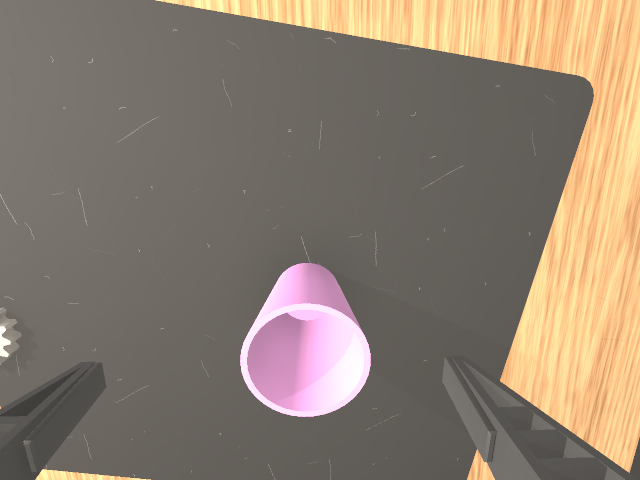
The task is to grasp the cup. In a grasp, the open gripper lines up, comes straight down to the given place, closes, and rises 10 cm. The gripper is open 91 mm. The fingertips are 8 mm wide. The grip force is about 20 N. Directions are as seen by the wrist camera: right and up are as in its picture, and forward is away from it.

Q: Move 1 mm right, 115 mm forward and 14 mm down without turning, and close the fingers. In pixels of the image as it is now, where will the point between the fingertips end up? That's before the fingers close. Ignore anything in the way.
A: [301, 327]

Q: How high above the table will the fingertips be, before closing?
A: 70 mm

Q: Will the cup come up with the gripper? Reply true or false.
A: true

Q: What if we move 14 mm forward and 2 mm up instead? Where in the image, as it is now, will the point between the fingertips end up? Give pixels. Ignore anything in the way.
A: [280, 349]

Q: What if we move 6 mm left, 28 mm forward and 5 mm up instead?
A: [268, 330]
